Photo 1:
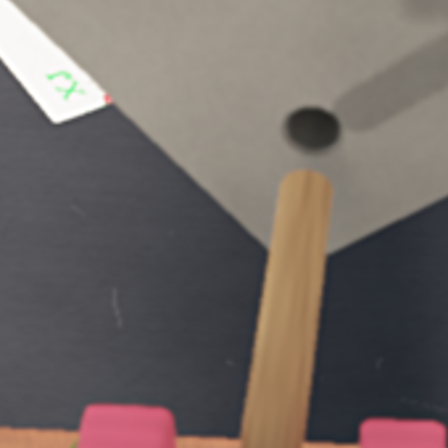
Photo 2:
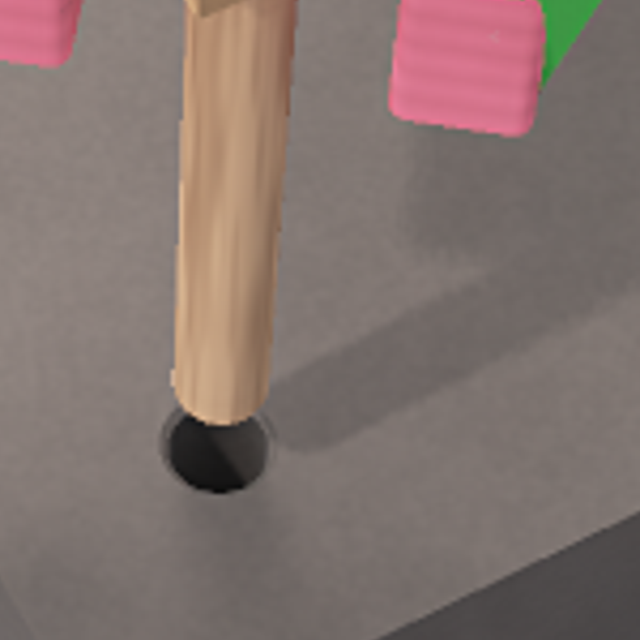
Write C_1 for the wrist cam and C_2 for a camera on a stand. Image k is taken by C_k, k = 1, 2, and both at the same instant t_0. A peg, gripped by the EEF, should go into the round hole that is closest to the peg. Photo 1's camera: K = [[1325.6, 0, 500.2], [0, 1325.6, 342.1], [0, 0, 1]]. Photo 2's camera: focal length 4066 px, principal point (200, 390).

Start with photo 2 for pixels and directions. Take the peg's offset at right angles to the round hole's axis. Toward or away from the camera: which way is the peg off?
Toward the camera
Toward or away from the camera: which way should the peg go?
Away from the camera
